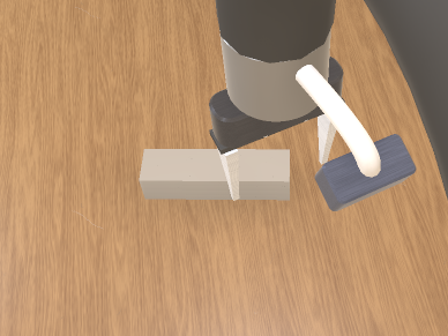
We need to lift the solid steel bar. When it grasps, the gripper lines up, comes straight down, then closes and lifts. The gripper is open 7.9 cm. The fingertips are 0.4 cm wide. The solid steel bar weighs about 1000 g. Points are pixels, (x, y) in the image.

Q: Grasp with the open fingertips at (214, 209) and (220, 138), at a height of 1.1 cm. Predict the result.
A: It's held firmly, and lifts cleanly.
